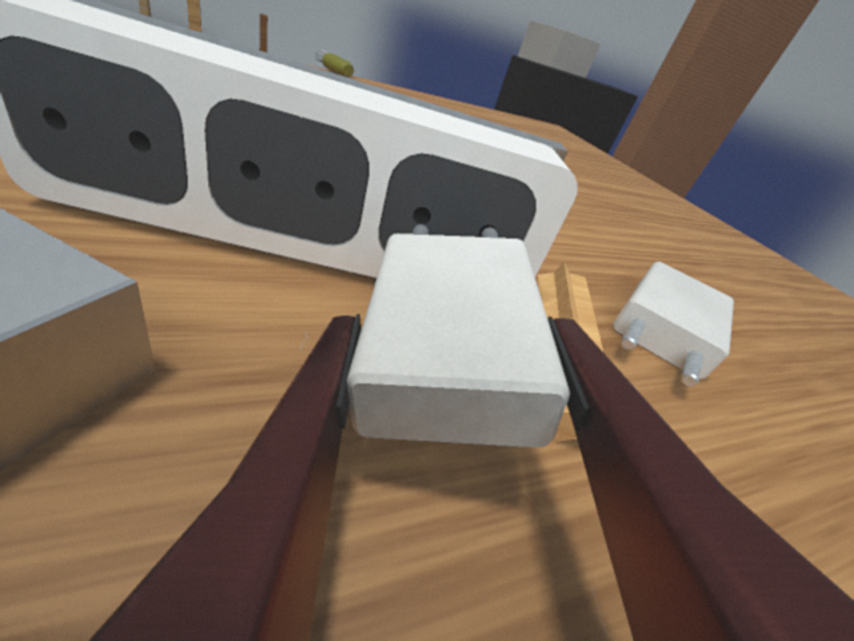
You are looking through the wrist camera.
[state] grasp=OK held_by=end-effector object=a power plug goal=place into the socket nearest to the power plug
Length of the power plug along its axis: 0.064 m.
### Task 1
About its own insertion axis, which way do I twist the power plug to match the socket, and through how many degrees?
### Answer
Clockwise, through 14 degrees.
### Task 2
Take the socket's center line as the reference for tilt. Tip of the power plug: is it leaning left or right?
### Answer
Right.
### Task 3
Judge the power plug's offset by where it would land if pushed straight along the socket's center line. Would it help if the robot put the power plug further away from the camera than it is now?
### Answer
No
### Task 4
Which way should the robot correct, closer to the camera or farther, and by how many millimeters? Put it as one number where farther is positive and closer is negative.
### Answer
-2.2 mm
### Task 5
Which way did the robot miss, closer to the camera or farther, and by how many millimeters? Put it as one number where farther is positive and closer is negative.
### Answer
+2.2 mm
